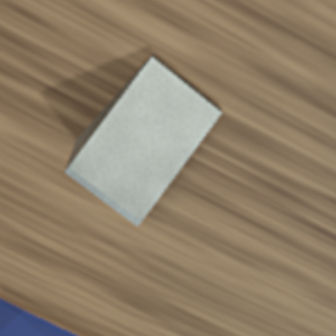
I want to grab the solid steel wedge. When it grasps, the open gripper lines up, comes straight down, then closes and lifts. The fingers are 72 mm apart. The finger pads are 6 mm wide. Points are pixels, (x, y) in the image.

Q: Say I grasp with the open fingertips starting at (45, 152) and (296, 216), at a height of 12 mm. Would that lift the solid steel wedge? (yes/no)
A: yes
